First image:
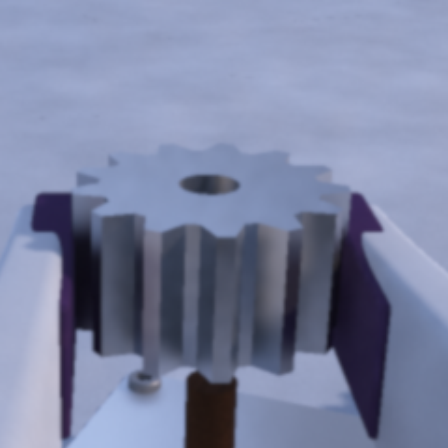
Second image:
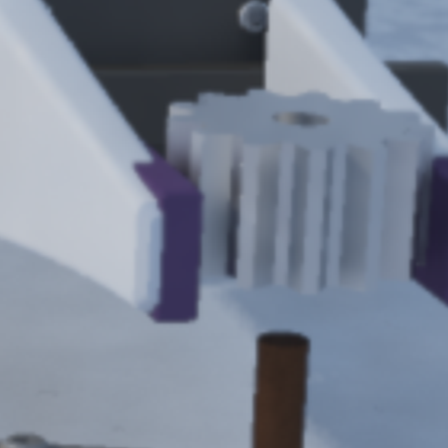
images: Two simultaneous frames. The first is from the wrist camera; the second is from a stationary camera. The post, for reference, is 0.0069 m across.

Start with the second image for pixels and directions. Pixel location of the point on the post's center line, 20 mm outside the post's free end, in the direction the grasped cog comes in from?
(292, 189)
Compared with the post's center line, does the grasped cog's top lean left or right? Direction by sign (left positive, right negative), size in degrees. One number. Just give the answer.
+0.1
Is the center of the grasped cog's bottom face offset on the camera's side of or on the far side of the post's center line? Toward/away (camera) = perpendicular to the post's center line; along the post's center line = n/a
far side
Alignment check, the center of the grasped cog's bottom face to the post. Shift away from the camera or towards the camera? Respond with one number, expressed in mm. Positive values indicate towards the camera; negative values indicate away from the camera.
+2
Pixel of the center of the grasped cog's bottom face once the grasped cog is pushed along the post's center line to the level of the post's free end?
(288, 333)
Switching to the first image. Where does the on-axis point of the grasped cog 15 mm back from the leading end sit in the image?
(208, 208)
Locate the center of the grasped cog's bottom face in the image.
(204, 317)
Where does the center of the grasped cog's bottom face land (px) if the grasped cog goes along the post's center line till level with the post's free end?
(202, 388)
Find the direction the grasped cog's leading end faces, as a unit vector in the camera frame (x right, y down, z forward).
[0.00, 0.93, 0.37]
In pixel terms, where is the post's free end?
(211, 380)
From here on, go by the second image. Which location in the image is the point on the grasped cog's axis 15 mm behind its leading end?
(300, 143)
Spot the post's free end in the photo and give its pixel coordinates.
(283, 339)
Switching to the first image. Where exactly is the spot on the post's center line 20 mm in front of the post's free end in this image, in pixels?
(216, 243)
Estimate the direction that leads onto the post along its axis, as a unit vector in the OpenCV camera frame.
[0.00, 0.93, 0.37]
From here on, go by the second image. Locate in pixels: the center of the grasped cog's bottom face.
(293, 256)
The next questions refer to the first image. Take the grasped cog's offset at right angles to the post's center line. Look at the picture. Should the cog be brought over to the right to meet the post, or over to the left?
right
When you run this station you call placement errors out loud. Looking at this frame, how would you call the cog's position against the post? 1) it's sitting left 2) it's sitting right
1
